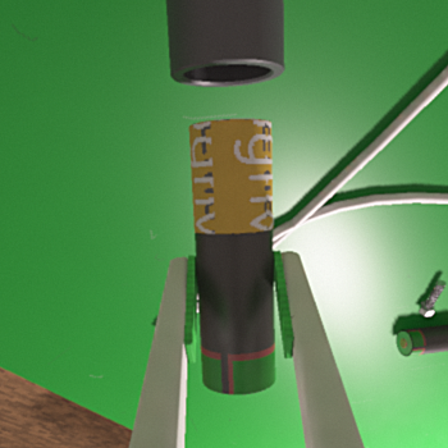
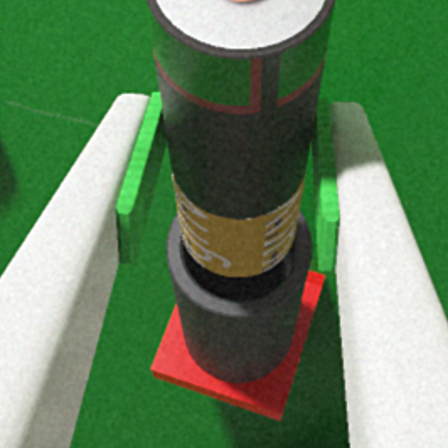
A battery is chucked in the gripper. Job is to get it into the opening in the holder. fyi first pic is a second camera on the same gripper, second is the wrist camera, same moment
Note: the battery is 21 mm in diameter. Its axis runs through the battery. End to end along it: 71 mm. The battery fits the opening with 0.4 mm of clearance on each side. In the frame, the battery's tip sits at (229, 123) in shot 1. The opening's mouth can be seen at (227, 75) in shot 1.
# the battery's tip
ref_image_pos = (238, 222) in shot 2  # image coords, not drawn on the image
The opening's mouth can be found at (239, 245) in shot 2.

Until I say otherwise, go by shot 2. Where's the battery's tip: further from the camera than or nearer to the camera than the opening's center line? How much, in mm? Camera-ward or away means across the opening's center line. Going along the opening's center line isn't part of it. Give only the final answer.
0.0 mm
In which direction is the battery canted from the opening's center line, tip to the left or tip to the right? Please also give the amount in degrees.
0°
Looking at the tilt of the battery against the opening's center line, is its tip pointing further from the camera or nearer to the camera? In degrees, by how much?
0°
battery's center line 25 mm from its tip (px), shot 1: (233, 222)
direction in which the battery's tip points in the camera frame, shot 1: [-0.04, -0.97, -0.22]
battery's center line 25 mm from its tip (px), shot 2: (239, 161)
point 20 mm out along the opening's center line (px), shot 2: (240, 203)
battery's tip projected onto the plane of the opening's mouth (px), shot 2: (238, 244)
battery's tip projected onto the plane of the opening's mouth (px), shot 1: (228, 75)
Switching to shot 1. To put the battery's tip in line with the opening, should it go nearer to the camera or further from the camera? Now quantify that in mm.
0.0 mm
